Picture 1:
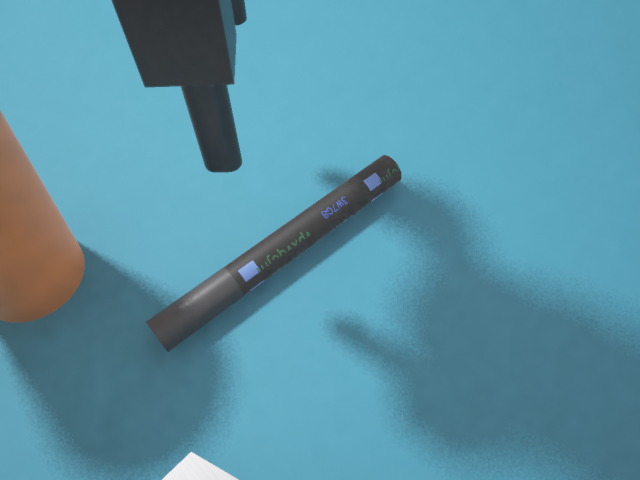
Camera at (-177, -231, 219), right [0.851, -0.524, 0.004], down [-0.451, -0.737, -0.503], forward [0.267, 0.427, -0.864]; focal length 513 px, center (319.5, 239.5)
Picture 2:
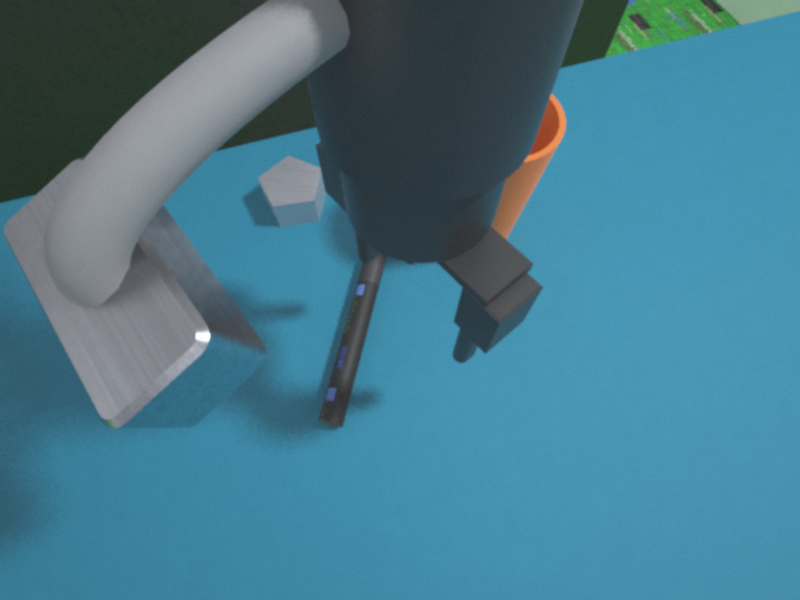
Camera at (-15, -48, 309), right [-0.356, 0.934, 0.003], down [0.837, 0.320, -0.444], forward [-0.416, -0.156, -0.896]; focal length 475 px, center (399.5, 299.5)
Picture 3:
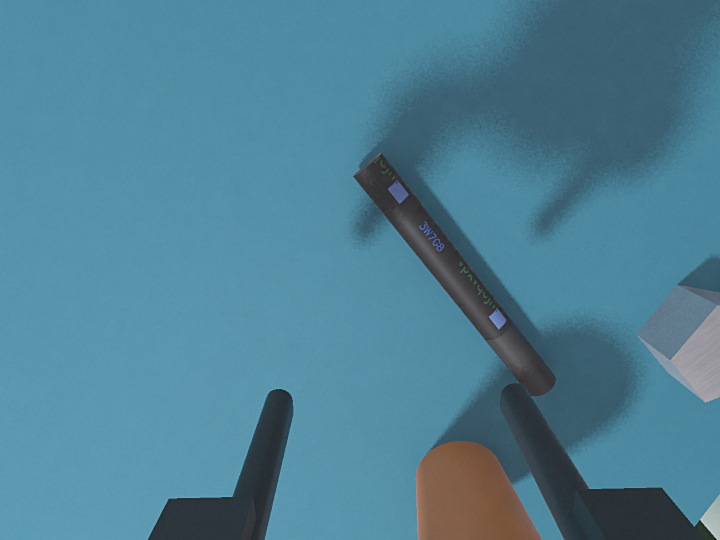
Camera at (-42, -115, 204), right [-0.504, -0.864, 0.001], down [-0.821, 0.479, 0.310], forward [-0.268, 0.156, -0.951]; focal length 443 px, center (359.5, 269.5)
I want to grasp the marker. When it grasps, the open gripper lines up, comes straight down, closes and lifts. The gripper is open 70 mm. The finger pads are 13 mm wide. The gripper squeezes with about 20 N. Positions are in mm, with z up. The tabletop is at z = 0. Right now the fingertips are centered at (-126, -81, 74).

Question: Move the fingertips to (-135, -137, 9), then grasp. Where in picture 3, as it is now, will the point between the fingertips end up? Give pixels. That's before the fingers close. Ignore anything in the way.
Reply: (500, 279)

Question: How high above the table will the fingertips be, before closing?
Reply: 9 mm

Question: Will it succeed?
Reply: No.

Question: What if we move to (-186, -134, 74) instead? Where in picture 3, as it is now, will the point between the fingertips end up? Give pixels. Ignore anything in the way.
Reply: (606, 461)

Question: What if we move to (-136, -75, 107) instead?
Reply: (404, 505)
